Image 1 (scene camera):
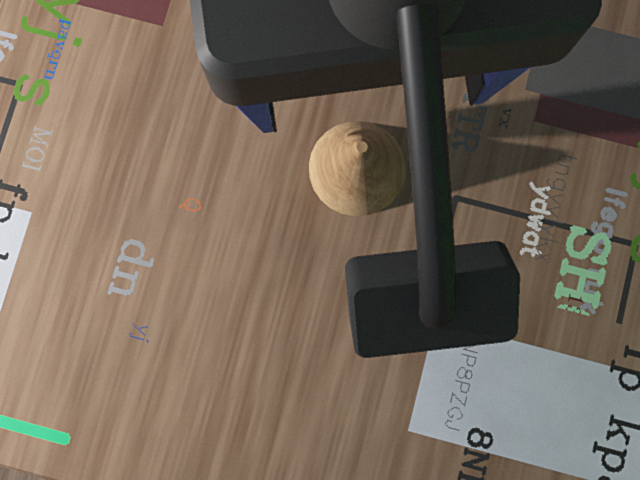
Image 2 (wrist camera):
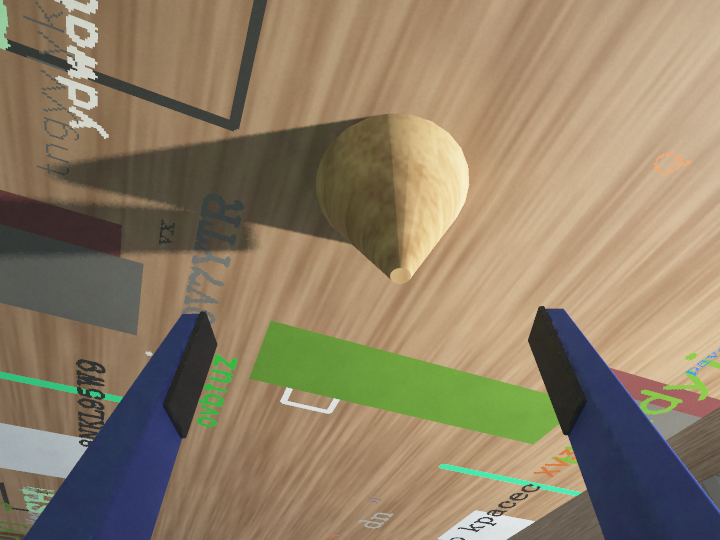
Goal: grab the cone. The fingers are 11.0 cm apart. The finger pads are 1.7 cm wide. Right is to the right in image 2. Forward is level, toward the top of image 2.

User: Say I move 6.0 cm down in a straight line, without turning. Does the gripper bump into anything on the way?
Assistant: Yes.
